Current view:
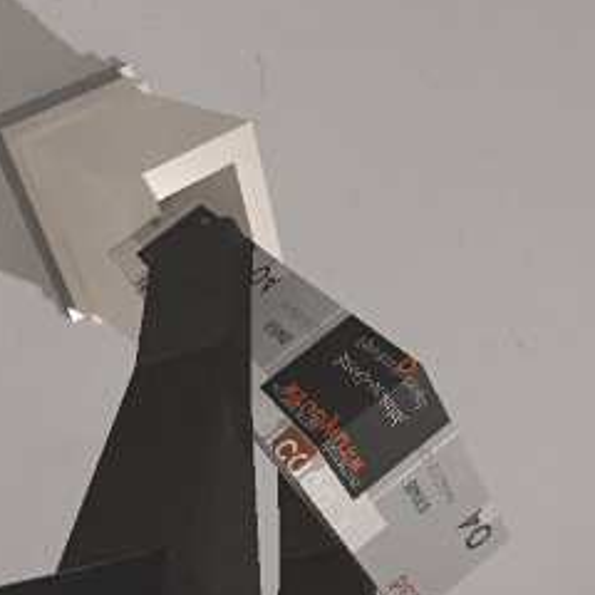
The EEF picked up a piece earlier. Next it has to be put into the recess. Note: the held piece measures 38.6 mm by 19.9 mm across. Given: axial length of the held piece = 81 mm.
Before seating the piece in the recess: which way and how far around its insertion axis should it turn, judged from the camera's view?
clockwise 15°
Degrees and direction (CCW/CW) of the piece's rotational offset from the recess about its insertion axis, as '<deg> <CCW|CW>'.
15 CCW
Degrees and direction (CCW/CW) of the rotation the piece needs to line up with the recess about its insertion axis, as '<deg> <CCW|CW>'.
15 CW
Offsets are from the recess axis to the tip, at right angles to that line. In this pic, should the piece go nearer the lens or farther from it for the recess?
Farther
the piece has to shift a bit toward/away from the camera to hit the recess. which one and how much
away, 9.3 mm
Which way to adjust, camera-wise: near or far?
Far.
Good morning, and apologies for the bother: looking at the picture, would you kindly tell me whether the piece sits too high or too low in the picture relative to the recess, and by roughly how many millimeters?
Too low, by 8.9 mm
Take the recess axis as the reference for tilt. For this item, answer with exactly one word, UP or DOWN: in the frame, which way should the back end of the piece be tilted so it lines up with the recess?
UP
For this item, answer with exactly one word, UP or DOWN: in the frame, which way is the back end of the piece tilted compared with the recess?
DOWN
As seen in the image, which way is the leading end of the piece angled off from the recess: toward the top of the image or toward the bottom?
top
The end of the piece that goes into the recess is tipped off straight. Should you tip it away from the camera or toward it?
toward
